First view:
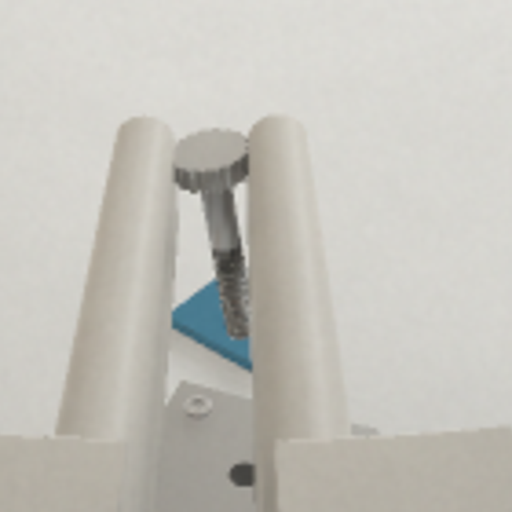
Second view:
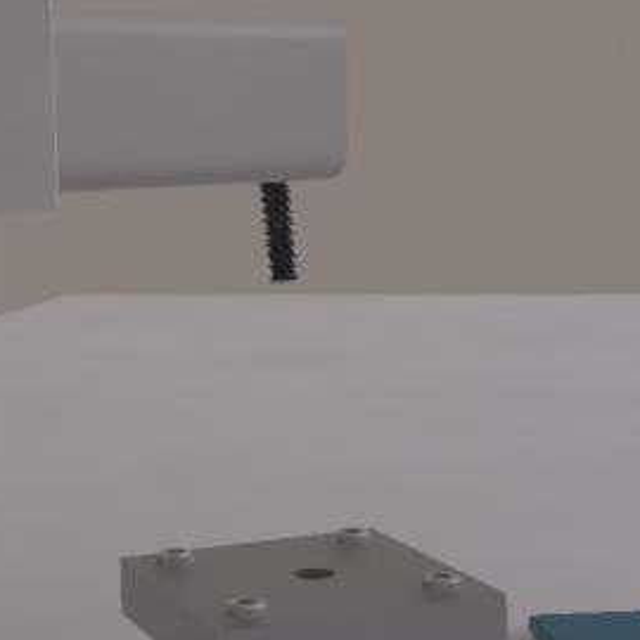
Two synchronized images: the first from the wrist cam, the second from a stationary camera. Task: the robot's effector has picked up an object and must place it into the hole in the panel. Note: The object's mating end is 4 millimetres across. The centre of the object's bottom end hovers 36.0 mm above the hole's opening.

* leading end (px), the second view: (284, 282)
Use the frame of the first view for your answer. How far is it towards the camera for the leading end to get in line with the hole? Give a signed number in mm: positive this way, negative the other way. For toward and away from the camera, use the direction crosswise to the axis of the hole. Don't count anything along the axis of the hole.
-3
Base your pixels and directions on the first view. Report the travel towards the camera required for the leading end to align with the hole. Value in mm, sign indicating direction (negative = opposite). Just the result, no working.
-3
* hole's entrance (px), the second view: (314, 573)
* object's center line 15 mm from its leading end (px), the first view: (225, 242)
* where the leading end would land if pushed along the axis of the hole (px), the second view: (291, 577)
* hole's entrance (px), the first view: (244, 474)
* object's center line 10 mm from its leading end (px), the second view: (275, 199)
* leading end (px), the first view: (241, 330)
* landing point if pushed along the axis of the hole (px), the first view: (239, 489)
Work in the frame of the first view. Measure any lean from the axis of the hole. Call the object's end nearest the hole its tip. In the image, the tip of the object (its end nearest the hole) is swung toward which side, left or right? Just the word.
right
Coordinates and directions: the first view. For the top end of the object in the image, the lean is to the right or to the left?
left
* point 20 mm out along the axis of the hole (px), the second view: (310, 412)
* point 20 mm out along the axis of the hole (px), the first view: (246, 393)
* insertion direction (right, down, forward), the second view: [0.03, 1.00, 0.09]
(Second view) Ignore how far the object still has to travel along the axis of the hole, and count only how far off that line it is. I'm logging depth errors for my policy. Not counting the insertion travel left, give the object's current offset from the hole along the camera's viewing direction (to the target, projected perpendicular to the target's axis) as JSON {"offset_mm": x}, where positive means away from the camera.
{"offset_mm": -2}
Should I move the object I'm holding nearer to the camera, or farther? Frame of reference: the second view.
I should move it farther.
